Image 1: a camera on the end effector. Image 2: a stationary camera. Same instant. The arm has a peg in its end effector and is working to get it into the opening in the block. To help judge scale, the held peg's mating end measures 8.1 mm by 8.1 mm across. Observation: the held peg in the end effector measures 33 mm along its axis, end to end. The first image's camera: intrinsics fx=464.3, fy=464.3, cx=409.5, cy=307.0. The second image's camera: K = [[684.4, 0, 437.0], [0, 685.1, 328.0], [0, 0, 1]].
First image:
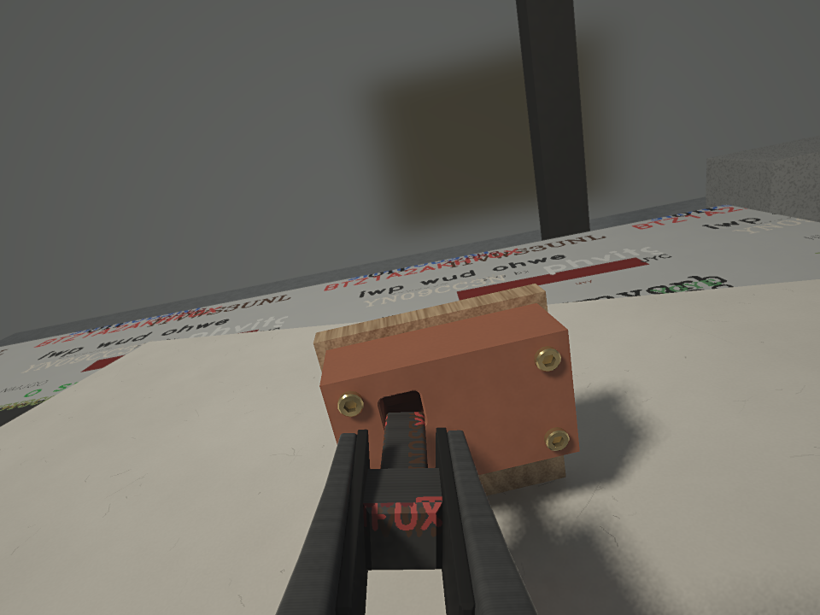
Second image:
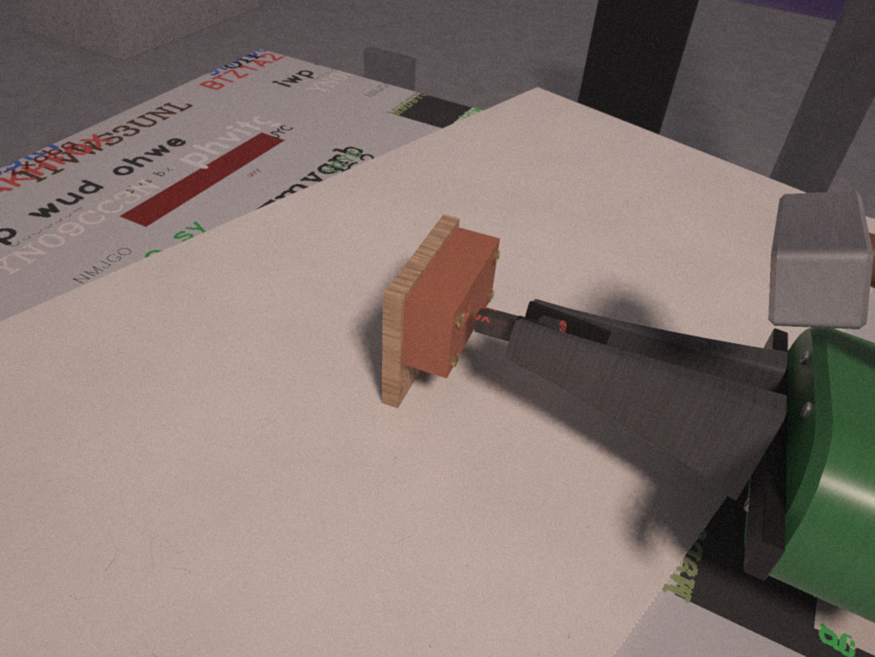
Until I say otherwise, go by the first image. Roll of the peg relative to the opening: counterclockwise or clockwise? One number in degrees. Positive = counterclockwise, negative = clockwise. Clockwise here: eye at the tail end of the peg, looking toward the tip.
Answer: -11

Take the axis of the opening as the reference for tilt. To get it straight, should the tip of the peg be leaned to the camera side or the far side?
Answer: Lean it 6° to the camera side.

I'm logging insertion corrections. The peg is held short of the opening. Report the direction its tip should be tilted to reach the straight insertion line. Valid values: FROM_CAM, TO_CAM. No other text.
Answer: TO_CAM

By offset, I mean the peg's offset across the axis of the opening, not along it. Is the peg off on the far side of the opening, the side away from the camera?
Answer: Yes

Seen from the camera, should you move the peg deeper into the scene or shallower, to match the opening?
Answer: Shallower

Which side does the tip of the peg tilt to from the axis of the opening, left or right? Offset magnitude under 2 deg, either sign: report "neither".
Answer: Right
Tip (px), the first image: (405, 429)
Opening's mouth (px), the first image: (402, 412)
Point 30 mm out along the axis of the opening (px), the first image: (418, 510)
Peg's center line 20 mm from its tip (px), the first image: (404, 487)
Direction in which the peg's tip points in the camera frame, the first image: [0.00, -0.23, 0.97]
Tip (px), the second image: (479, 319)
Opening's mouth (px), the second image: (465, 313)
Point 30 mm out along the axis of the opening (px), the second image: (540, 336)
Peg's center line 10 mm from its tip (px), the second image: (503, 325)
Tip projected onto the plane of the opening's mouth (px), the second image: (465, 314)
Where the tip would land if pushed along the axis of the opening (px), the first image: (403, 415)

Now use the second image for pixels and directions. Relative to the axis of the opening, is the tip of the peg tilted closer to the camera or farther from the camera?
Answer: Farther

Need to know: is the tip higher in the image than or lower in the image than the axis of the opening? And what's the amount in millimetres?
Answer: 0.6 mm lower
